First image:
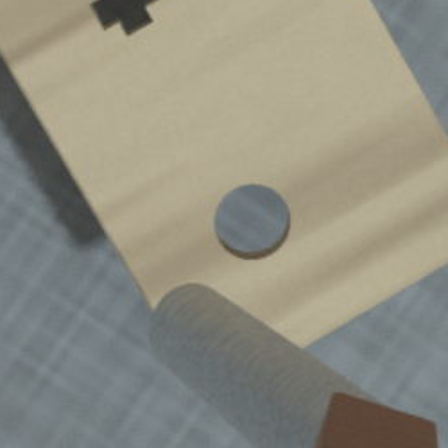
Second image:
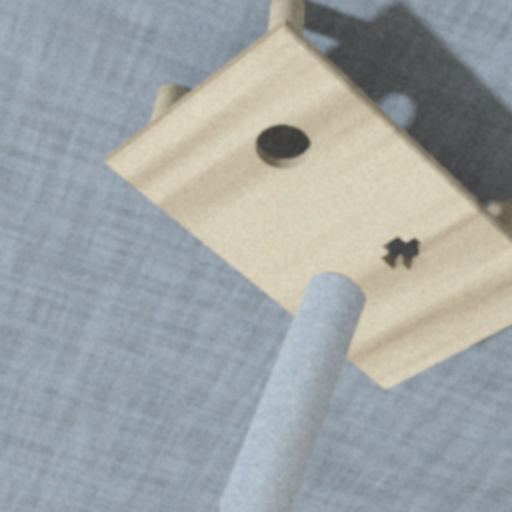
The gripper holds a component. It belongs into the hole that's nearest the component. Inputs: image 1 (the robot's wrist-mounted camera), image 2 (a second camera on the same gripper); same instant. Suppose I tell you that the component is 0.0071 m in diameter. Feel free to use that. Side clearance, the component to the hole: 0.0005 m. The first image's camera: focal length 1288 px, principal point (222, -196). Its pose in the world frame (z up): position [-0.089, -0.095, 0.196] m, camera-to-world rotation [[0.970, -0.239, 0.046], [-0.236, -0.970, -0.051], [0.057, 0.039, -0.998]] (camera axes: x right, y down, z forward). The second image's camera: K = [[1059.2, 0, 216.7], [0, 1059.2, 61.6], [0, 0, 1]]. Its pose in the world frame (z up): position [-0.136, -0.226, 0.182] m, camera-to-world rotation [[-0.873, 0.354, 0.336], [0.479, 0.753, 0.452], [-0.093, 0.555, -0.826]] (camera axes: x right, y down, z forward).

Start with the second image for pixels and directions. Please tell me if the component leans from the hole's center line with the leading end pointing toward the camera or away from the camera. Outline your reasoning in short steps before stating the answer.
If it were straight, the component would be seen about 46° from end-on
It's seen about 59° from end-on
Its back end leans 59 - 46 = 13° away from the camera, so its leading end points toward the camera
Answer: toward
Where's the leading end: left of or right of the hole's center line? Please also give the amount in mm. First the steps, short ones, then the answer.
Leading end at (339, 286), hole at (283, 146)
Gap along the axis ≈ 26.8 mm
Pushed straight in, it lands at (338, 146)
Its miss has a component of 55.4 px right
Scale that way ≈ 7.15 px/mm
Offset = 55.4 / 7.15 = 7.7 mm
Answer: 7.7 mm right
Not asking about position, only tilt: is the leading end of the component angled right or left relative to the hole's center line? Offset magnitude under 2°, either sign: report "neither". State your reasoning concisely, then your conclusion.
Leading end at (339, 286)
20 mm back along its center line: (281, 438)
If it were straight, that would be at (339, 428)
The difference has a component of 56.9 px left
At about 9.56 px/mm, that's 56.9 / 9.56 = 6.0 mm
Its back end leans asin(6.0 / 20) = 17° that way, so its leading end points right
Answer: right
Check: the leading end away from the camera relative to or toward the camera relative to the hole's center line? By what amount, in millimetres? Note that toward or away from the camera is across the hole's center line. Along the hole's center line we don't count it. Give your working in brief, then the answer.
The second image: leading end at (339, 286), hole at (283, 146)
The first image: leading end at (186, 325), hole at (252, 222)
Let g be the gap along the axis, d the offset away from the second image's camera, and s the offset to the right in the second image
s ≈ 7.7 mm
In the second image it looks 16.1 mm out along the axis: 0.62 g + 0.78 d - 0.03 s = 16.1
In the first image it looks 6.7 mm out along the axis: 0.35 g - 0.84 d - 0.41 s = 6.7
Solving: g = 27.0 mm, d = -0.5 mm
Answer: 0.5 mm toward
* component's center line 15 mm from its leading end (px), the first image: (262, 384)
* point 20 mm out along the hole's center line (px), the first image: (270, 304)
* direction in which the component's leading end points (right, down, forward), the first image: [-0.39, 0.09, 0.92]
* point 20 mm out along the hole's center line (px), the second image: (276, 246)
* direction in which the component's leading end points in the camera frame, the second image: [0.38, -0.68, 0.63]
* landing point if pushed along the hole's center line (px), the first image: (178, 210)
